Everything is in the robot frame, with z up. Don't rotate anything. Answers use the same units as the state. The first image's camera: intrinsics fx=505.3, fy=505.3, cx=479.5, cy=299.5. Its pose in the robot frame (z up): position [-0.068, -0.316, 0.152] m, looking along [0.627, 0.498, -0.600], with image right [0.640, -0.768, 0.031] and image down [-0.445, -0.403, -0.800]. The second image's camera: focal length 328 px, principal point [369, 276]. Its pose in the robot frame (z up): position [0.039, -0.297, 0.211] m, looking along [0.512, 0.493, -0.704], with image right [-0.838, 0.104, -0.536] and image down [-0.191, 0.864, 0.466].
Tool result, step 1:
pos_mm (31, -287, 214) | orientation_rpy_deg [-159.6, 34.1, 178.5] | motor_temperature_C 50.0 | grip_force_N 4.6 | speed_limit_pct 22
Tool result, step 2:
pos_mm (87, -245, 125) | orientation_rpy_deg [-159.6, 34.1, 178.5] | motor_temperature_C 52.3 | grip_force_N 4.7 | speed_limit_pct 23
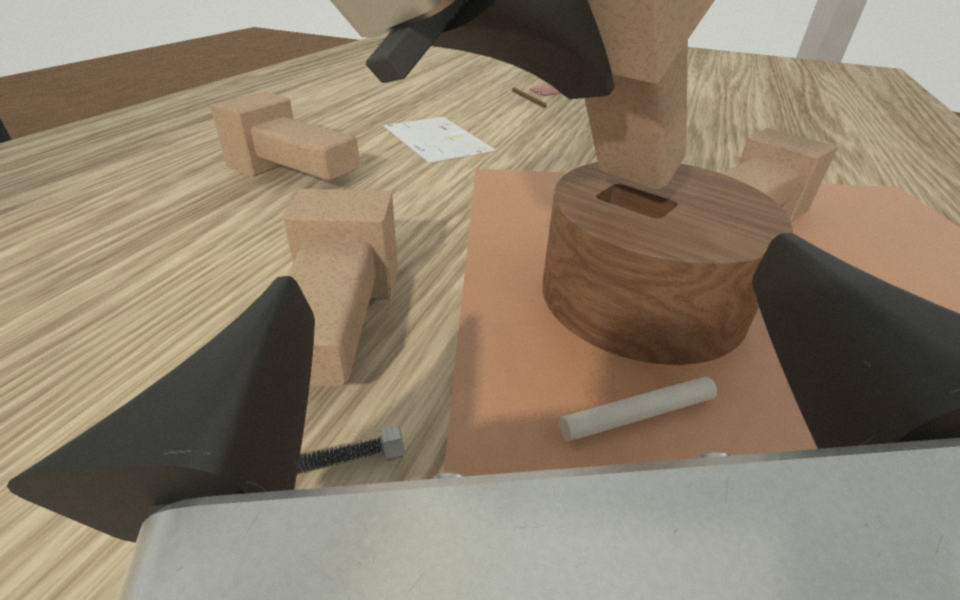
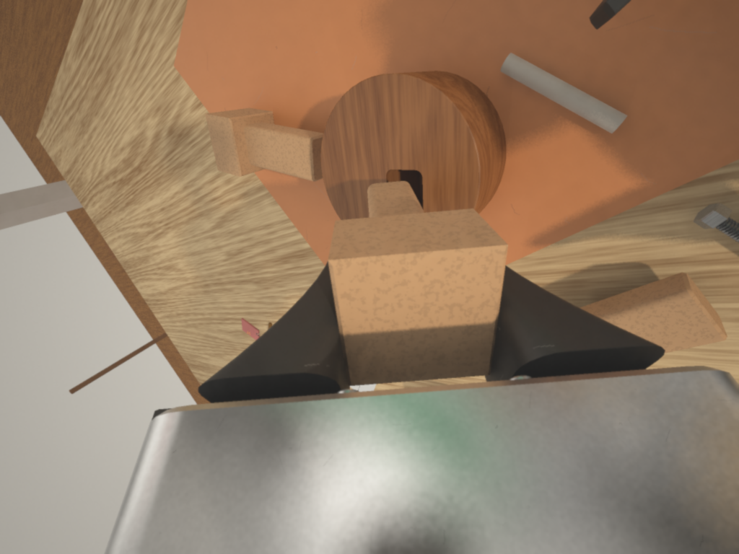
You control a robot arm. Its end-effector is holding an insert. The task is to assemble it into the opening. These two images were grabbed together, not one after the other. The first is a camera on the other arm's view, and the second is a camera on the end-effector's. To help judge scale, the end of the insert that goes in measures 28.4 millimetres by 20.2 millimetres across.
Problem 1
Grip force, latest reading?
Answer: 4.7 N

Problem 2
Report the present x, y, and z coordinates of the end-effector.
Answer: (87, -245, 125)
